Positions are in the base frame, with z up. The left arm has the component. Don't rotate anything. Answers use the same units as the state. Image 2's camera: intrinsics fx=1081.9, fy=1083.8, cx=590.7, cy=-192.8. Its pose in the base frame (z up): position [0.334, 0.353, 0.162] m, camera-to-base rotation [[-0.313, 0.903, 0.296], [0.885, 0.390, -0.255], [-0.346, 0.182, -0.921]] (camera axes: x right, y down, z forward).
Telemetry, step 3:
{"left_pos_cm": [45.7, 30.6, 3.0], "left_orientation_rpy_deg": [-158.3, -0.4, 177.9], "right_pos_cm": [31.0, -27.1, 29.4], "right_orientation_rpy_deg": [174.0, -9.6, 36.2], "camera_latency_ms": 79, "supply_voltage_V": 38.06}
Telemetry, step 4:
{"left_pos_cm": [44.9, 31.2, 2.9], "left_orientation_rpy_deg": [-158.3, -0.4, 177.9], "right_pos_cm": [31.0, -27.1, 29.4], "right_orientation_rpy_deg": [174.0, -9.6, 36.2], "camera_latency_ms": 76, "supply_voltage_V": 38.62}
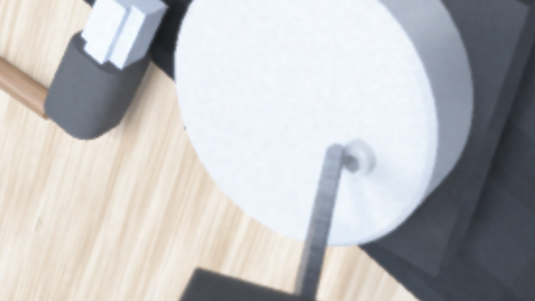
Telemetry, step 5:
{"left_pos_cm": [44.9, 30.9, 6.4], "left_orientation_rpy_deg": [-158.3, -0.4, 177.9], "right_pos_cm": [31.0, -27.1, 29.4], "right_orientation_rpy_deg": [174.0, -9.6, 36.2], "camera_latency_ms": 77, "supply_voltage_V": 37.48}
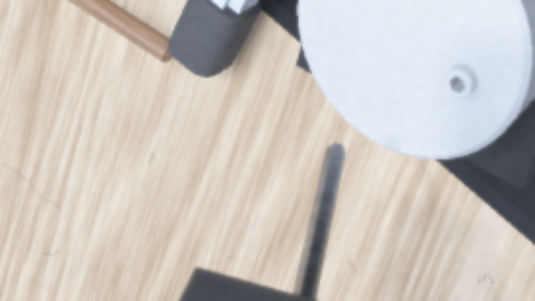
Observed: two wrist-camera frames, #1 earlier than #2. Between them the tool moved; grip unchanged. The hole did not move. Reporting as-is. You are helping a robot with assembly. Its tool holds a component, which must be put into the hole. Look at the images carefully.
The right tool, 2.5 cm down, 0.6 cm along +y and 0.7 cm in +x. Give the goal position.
[31.7, -26.5, 26.9]
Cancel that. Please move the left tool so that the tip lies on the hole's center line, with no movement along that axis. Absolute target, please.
[45.2, 31.4, 6.4]
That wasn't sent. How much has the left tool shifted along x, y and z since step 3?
[-0.8, 0.3, 3.4]
